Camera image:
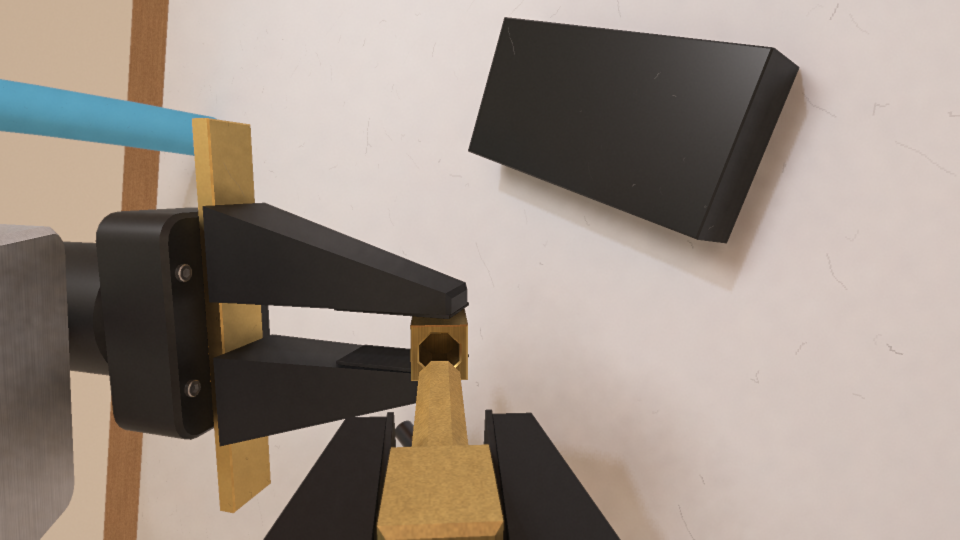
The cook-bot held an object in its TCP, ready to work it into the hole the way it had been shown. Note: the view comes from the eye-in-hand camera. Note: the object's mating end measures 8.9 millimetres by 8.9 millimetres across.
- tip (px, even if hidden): (439, 379)
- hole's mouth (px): (439, 353)
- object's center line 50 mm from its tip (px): (440, 510)
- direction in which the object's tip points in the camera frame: [-0.07, -0.15, 0.99]
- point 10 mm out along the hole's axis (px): (439, 366)
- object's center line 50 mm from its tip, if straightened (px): (440, 510)
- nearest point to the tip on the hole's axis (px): (439, 379)
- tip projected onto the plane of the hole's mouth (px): (439, 353)
